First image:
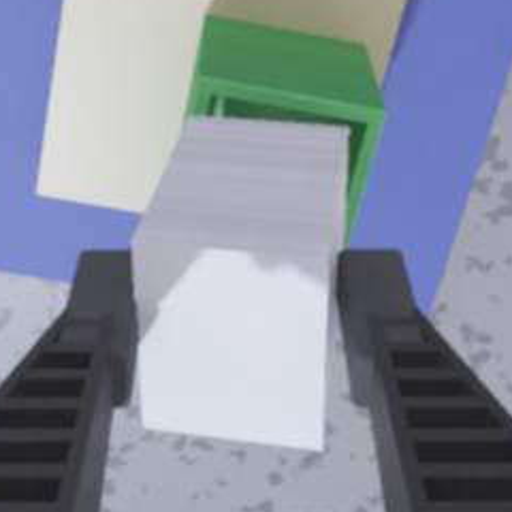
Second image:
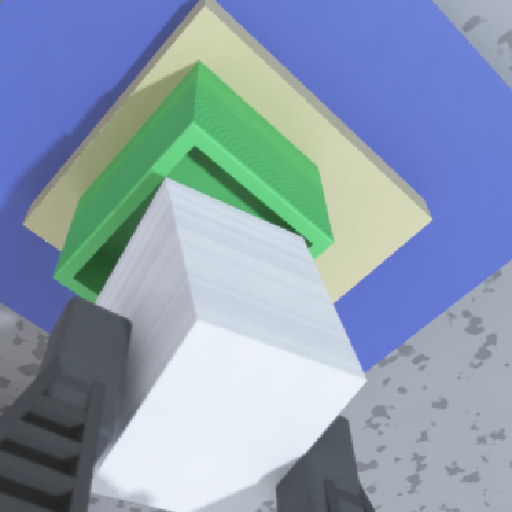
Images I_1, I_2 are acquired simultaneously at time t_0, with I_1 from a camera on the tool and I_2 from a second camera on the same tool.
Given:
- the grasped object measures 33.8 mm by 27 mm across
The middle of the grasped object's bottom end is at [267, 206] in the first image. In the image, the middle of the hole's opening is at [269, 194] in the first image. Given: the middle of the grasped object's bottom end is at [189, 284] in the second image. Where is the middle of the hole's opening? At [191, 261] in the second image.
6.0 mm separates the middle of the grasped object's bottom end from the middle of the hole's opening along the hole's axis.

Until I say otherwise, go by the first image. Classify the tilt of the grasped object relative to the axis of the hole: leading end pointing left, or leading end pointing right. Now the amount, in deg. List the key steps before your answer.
Leading end at [267, 206]
30 mm back along its center line: [238, 317]
If it were straight, that would be at [273, 311]
The difference has a component of 34.9 px left
At about 6.79 px/mm, that's 34.9 / 6.79 = 5.1 mm
Its tail end leans asin(5.1 / 30) = 10° that way, so its leading end points right
Answer: 10° right

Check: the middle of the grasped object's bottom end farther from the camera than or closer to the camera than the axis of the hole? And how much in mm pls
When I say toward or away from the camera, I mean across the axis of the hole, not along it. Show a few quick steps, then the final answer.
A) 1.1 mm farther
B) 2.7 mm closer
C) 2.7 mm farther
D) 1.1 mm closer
The first image: leading end at [267, 206], hole at [269, 194]
The second image: leading end at [189, 284], hole at [191, 261]
Let g be the gap along the axis, d the offset away from the first image's camera, and s the offset to the right in the first image
s ≈ -0.4 mm
In the first image it looks 2.0 mm out along the axis: 0.5 g + 0.87 d = 2.0
In the second image it looks 4.1 mm out along the axis: 0.52 g - 0.79 d - 0.31 s = 4.1
Solving: g = 5.9 mm, d = -1.1 mm
Answer: D

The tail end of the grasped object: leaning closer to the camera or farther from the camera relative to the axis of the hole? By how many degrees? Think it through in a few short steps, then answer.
Leading end at [267, 206]
30 mm back along its center line: [238, 317]
If it were straight, that would be at [273, 311]
The difference has a component of 5.5 px farther from the camera
At about 5.62 px/mm, that's 5.5 / 5.62 = 1.0 mm
Its tail end leans asin(1.0 / 30) = 2° that way, so its leading end points closer to the camera
Answer: 2° farther

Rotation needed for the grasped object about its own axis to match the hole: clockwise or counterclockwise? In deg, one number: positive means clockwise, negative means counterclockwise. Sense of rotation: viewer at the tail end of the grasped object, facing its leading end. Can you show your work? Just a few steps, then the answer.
Across its leading end, its midline runs from [191, 199] to [344, 213]
Matched to the hole, that would run from [192, 186] to [342, 226]
So it's rolled about 12° counterclockwise
Answer: 12
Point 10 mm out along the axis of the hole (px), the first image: [270, 223]
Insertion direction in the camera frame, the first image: [0.01, -0.38, 0.92]
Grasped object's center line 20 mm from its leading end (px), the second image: [205, 358]
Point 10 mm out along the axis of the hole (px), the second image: [188, 291]
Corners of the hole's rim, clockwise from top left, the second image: [194, 144], [313, 244], [188, 357], [72, 277]
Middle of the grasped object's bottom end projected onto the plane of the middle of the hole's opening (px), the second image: [190, 266]
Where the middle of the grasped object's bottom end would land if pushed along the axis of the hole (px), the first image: [266, 189]

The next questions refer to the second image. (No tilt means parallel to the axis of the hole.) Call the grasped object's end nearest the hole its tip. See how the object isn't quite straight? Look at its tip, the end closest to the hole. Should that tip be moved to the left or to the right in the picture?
Right
